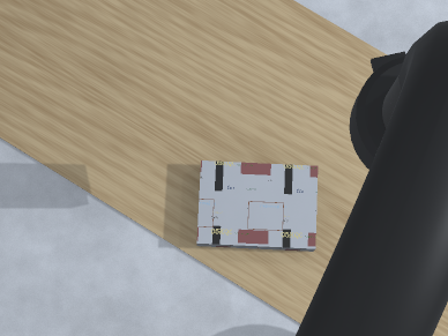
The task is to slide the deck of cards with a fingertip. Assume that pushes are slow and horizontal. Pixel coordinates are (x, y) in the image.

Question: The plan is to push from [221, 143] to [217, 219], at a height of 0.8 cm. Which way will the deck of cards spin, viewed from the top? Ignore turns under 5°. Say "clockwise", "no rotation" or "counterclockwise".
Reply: counterclockwise
